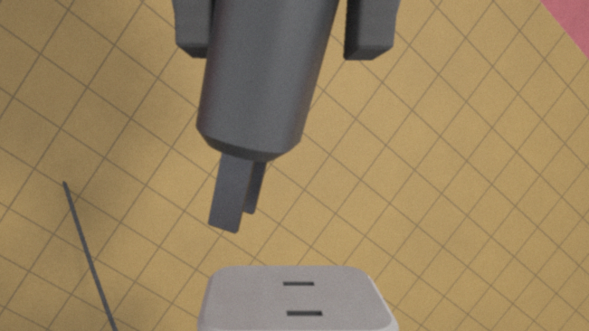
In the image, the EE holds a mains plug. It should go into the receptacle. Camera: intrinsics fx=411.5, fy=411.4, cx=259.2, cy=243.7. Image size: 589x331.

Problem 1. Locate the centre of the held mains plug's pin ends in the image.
[232, 219]
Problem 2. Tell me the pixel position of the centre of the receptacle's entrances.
[301, 297]
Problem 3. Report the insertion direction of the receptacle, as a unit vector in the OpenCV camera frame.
[0.00, 0.94, 0.35]
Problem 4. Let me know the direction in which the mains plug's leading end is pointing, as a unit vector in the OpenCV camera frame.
[-0.23, 0.87, 0.43]
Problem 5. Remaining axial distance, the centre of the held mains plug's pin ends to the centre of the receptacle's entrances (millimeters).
13.6 mm
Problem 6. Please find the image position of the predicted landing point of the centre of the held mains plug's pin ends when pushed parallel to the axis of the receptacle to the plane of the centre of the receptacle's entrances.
[233, 275]
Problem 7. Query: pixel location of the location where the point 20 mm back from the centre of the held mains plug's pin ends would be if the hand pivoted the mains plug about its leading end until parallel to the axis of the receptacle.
[230, 123]
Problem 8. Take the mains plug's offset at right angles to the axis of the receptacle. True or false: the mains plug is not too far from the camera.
False
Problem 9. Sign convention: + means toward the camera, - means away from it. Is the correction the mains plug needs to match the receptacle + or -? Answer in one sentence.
The correction is +.
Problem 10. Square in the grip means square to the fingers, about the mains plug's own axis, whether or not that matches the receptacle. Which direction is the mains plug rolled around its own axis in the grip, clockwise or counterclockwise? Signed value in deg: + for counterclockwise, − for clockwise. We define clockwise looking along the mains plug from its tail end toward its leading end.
-13
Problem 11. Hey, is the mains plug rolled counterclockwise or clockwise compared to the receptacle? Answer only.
Clockwise
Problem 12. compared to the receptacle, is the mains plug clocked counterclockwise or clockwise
clockwise
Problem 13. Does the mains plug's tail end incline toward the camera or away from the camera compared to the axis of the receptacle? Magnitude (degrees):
Toward, 5 degrees
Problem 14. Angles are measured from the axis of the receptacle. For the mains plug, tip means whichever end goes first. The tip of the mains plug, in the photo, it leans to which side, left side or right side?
left
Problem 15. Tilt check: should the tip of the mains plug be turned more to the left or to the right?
right
